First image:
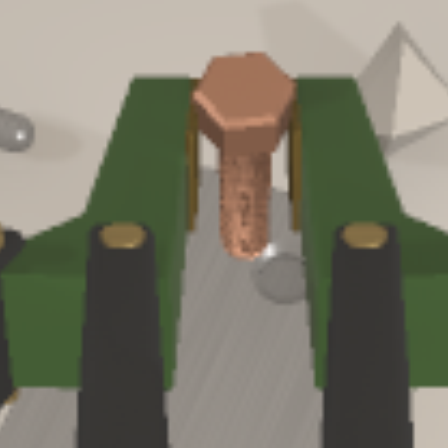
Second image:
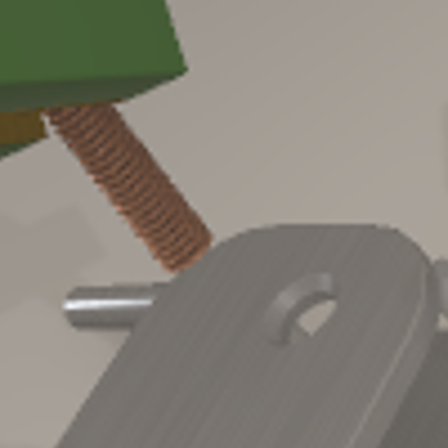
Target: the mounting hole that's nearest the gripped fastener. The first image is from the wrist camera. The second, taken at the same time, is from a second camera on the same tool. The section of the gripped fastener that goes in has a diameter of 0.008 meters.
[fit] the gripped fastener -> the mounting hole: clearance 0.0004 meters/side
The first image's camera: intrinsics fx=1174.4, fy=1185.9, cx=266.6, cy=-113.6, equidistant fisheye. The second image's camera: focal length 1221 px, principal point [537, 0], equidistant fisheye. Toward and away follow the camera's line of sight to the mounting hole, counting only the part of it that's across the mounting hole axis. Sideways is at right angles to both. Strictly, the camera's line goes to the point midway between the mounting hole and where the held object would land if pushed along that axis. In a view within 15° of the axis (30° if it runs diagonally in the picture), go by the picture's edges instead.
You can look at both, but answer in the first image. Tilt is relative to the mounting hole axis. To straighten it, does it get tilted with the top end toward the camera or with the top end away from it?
Top toward
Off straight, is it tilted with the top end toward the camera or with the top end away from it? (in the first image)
Top away
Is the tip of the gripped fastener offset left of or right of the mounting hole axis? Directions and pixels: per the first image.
Left
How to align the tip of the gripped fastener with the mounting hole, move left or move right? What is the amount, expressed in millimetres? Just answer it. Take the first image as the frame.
Right, 7.1 mm
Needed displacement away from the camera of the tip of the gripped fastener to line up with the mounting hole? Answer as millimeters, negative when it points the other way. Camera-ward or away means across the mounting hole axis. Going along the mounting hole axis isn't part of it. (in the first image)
0.4
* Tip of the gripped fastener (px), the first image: [244, 240]
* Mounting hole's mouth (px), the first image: [285, 272]
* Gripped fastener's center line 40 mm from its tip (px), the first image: [244, 95]
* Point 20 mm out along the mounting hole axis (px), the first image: [289, 225]
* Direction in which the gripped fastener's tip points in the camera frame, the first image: [-0.01, 0.73, 0.68]
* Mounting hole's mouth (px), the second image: [299, 309]
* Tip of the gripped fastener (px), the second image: [189, 252]
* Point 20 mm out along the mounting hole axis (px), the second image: [206, 206]
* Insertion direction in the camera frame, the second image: [0.47, 0.74, 0.48]
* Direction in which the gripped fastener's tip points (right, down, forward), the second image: [0.46, 0.80, 0.39]
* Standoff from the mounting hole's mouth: 14.6 mm
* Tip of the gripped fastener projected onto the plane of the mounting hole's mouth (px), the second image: [256, 323]
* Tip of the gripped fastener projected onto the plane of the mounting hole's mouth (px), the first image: [244, 273]
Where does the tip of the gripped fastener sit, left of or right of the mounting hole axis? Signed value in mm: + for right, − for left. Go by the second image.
-5.5
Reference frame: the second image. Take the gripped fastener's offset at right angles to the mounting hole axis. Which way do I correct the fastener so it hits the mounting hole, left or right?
right
